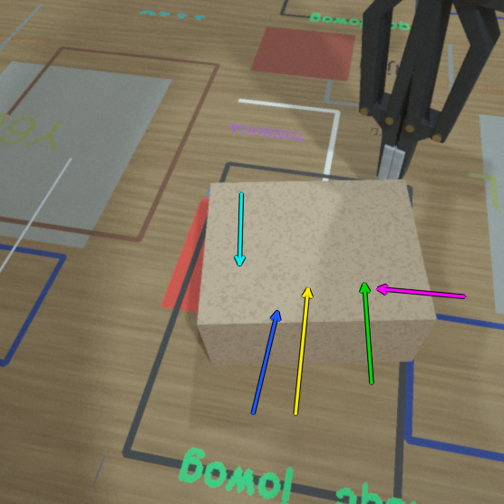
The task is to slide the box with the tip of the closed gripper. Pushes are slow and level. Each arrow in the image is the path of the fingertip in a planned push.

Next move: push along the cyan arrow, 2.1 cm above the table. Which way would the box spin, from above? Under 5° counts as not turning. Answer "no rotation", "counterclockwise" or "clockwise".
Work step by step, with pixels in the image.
The push goes from [241, 193] to [239, 264].
In the image, it goes mostly down.
The center of mass is at [310, 271].
The push's line passes left of the center of mass.
Pushing down, left of the center of mass, turns it counterclockwise.
Answer: counterclockwise
